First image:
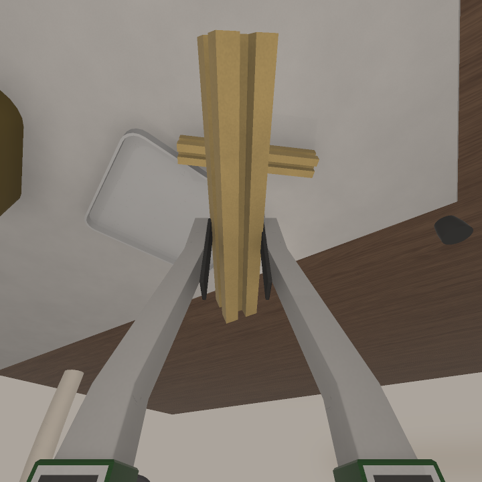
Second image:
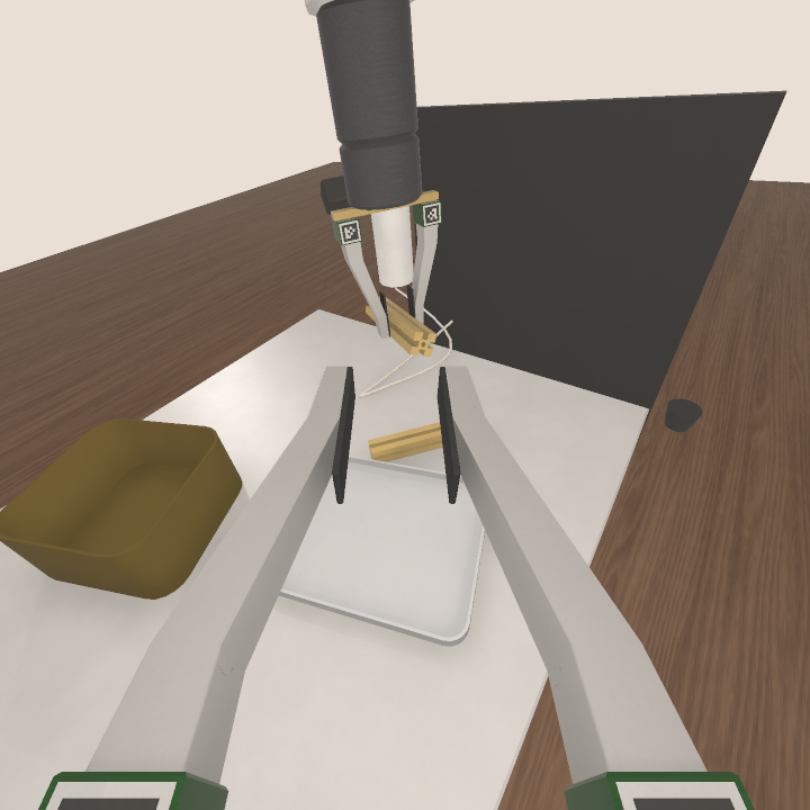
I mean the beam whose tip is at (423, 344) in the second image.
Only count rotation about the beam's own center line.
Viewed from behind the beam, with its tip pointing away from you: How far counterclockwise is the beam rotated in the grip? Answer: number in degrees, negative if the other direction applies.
+22.1
